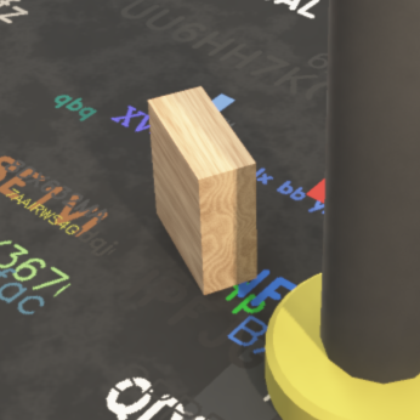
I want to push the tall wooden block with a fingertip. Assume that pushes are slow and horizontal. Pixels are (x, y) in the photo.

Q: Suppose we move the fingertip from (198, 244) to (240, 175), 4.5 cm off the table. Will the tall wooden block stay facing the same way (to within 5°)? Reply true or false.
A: false

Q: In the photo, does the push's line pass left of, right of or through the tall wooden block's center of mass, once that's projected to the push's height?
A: Right of it

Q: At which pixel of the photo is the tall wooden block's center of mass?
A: (202, 189)

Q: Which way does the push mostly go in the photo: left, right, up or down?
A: up
